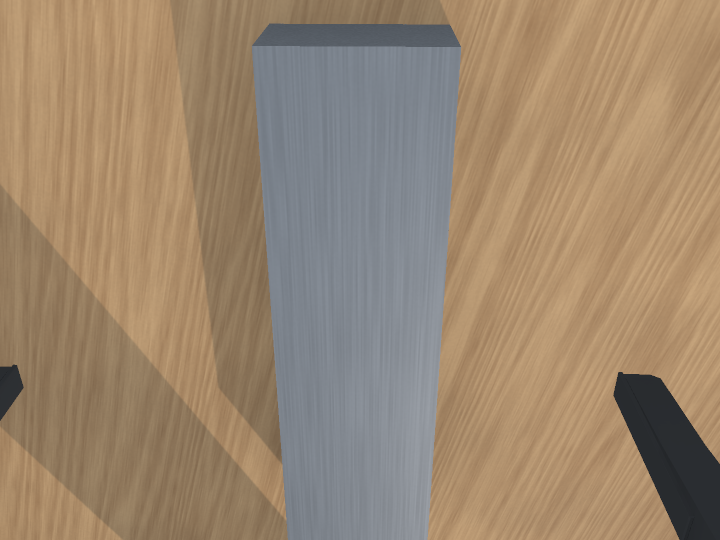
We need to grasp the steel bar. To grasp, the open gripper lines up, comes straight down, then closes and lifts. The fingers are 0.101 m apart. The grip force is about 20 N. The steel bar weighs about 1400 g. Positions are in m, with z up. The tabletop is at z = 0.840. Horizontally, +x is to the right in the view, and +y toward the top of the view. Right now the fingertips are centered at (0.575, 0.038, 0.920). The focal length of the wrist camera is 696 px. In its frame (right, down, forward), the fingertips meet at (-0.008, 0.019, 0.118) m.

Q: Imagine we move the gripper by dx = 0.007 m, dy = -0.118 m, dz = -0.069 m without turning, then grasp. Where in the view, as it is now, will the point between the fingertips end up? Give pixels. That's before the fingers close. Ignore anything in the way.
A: (363, 530)

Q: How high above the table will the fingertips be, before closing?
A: 0.011 m

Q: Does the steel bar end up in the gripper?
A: No
